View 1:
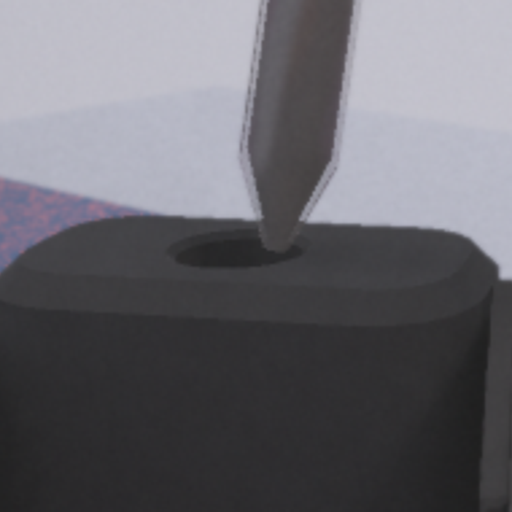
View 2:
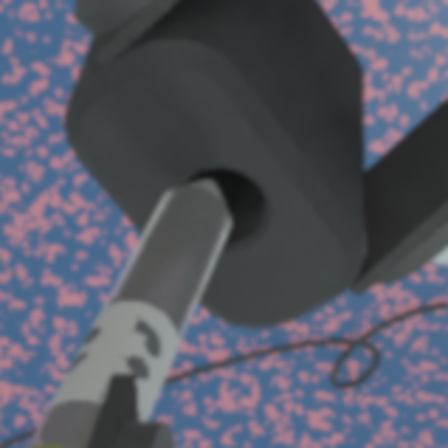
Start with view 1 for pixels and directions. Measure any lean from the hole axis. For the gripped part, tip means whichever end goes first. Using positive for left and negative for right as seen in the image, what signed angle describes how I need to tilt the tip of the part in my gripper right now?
-8°
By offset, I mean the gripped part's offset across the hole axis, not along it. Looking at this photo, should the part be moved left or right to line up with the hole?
It should be moved left.
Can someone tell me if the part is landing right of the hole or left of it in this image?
It's landing right of it.
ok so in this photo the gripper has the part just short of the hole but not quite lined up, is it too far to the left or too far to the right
too far to the right
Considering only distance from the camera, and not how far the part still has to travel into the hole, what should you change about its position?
Move it farther from the camera
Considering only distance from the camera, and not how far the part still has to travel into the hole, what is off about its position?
It is too close to the camera
